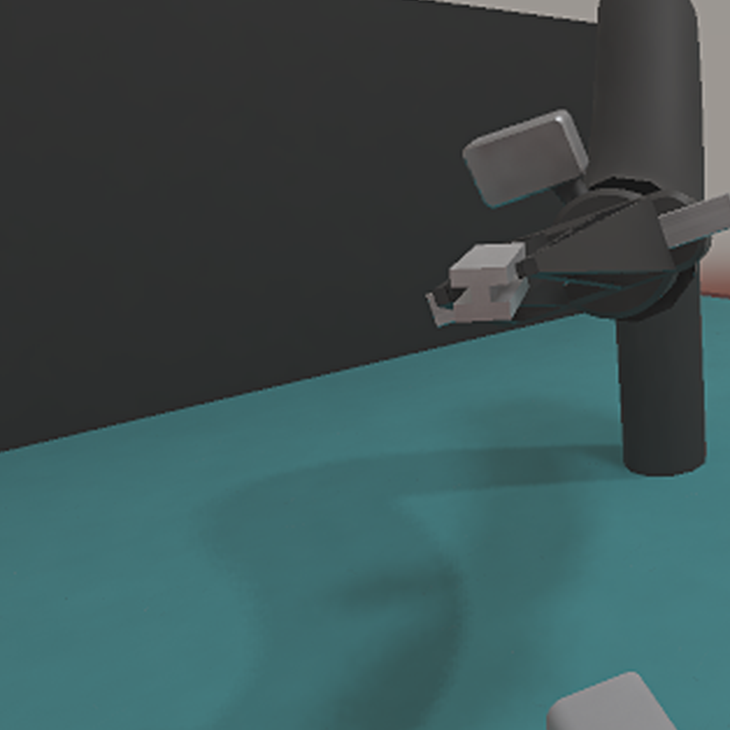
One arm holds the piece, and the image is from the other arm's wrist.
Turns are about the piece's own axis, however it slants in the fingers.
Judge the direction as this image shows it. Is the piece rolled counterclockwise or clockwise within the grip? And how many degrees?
17° clockwise
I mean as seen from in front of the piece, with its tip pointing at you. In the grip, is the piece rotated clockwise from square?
yes
